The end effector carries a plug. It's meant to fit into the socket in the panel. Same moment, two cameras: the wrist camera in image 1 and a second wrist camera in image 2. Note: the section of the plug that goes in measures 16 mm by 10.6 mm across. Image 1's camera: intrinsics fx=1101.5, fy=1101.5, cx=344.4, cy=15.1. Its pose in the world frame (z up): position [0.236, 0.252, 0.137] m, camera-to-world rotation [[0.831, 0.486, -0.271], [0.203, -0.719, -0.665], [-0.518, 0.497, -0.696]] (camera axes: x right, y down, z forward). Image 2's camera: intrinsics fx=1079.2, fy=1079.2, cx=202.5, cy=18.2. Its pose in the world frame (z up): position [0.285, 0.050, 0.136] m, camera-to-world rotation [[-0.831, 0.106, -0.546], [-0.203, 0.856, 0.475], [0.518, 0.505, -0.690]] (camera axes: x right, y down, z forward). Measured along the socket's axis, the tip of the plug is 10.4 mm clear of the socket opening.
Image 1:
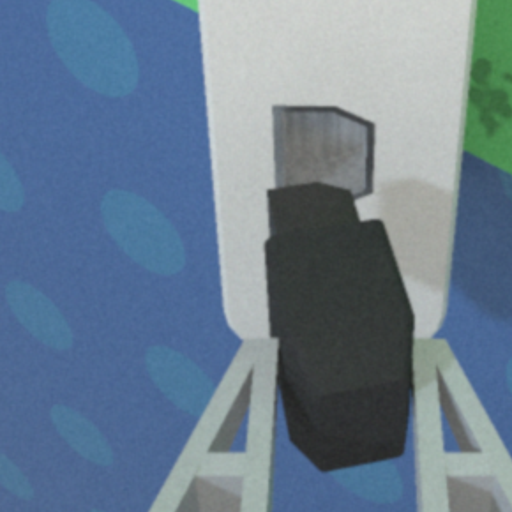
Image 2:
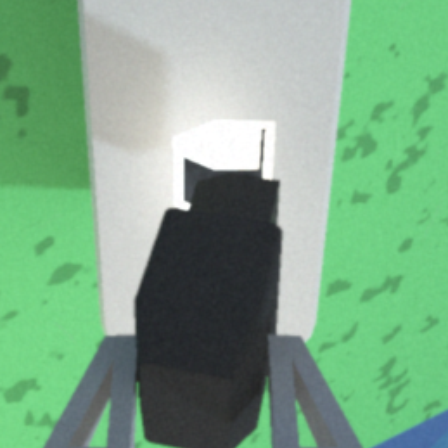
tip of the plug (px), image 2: [237, 217]
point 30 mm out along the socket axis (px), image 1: [320, 342]
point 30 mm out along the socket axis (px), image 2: [226, 353]
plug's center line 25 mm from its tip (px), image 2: [194, 376]
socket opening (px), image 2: [223, 172]
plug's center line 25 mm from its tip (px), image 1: [352, 391]
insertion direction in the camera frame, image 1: [0.00, -0.59, 0.81]
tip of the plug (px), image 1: [309, 225]
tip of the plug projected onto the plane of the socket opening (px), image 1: [311, 169]
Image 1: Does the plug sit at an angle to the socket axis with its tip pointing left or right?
left
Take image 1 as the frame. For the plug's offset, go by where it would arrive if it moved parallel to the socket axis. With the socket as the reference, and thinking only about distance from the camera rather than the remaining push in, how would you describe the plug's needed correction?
Closer to the camera
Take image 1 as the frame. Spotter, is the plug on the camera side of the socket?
No
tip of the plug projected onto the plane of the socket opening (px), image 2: [235, 161]
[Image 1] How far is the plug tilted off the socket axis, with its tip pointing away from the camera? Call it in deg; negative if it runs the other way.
-0.1
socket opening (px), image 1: [324, 158]
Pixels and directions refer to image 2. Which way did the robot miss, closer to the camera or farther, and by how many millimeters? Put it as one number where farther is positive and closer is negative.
-2 mm
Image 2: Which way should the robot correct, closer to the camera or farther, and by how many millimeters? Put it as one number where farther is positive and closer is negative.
+2 mm
